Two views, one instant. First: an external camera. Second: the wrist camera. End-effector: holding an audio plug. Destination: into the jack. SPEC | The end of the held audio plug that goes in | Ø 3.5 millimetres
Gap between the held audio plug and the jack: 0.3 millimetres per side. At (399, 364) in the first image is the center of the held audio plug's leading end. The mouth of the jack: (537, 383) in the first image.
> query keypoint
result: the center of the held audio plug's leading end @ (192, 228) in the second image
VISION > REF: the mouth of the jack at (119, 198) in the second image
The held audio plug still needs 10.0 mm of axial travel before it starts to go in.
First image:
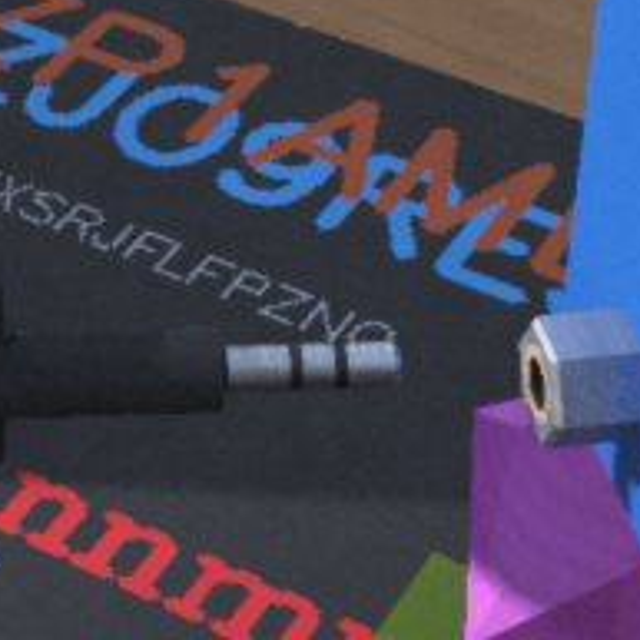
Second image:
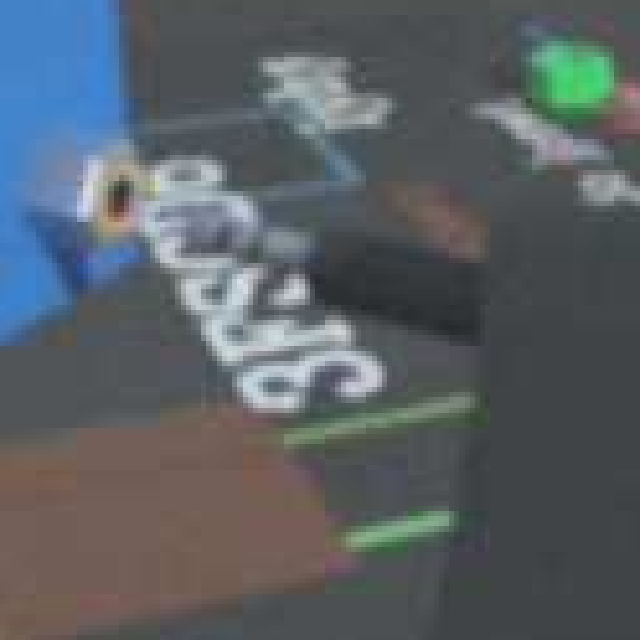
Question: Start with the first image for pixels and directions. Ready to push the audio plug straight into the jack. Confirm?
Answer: No. Tilt the audio plug's tail end 4 degrees toward the bottom of the picture and 4 degrees to the near side, pivoting on its tip. Shift the audio plug 2.5 mm toward the bottom of the picture and 2.3 mm to the near side. Then slide it straight in.
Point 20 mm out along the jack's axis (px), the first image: (282, 409)
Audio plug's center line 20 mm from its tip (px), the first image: (142, 371)
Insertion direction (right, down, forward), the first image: [0.99, -0.08, 0.09]
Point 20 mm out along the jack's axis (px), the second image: (315, 237)
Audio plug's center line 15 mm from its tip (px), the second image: (336, 266)
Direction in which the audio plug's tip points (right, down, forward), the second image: [-0.86, -0.22, 0.47]
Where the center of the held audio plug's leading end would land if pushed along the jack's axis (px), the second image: (95, 208)
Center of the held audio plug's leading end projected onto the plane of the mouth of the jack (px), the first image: (524, 351)

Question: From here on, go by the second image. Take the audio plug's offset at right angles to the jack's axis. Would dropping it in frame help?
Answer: No

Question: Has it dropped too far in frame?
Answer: Yes
